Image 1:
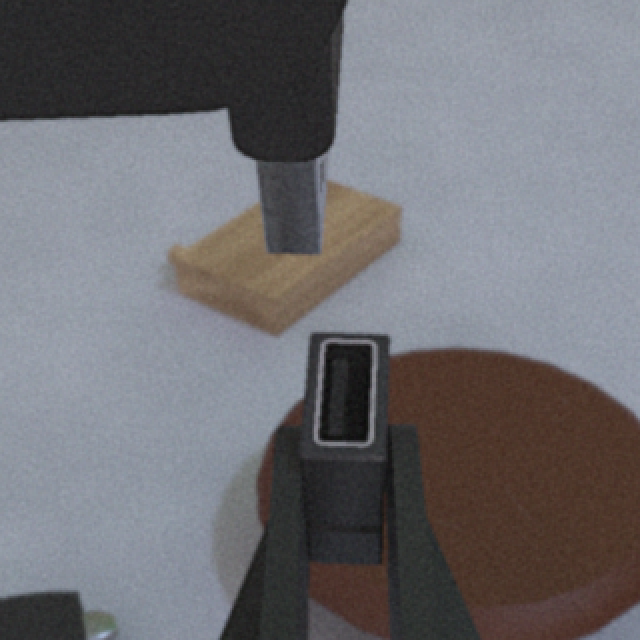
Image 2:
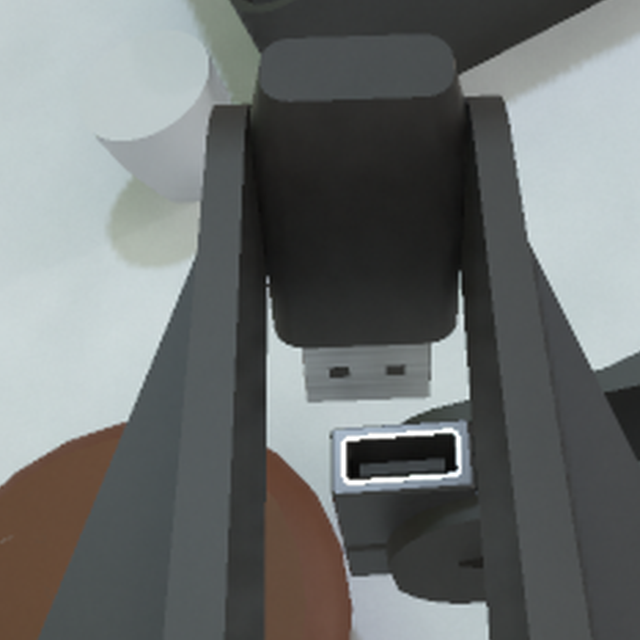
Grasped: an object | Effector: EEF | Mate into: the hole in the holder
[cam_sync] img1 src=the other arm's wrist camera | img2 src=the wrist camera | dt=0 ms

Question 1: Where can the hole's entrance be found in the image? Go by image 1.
[346, 391]
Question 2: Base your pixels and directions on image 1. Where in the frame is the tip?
[299, 200]
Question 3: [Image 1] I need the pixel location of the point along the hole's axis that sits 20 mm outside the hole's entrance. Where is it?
[343, 249]
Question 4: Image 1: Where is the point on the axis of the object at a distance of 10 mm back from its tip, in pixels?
[291, 106]
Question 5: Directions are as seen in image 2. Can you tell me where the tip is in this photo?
[367, 381]
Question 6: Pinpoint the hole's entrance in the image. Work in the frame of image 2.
[401, 456]
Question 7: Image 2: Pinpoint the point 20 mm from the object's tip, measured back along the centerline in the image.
[363, 264]
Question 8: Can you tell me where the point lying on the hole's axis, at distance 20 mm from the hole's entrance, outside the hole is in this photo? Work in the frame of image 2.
[388, 365]
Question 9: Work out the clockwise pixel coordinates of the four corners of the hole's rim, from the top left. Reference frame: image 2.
[345, 440], [455, 432], [458, 473], [346, 481]
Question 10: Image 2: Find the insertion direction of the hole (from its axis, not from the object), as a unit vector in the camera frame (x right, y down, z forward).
[0.07, 0.63, 0.78]
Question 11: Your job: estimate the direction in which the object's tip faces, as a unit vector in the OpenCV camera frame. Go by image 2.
[0.00, 0.63, 0.78]
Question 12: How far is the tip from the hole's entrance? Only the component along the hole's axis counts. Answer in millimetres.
24 mm
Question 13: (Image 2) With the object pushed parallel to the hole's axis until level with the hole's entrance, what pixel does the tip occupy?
[385, 488]
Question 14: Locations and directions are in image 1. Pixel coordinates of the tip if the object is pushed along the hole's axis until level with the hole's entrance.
[311, 375]
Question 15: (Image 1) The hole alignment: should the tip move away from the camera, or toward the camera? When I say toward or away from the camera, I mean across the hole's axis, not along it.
Toward
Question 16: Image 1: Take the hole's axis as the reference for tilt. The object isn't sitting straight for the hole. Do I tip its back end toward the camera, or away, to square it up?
Away
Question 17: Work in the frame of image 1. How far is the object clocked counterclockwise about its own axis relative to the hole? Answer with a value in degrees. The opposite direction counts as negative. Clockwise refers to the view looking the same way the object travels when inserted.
0
